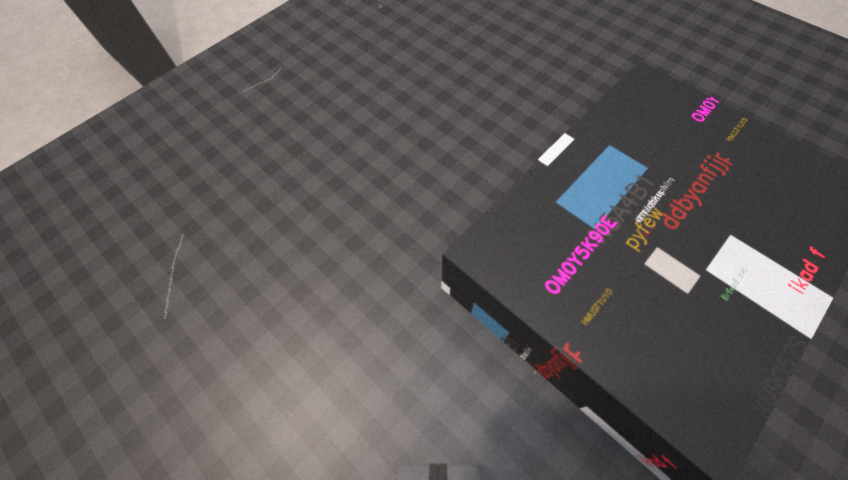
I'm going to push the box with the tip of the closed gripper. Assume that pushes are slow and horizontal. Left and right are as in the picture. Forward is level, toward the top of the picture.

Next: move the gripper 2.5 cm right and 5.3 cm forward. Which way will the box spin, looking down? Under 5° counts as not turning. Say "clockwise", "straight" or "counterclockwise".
clockwise

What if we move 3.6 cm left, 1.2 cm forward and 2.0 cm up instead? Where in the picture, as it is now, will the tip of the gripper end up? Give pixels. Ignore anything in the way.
[263, 409]
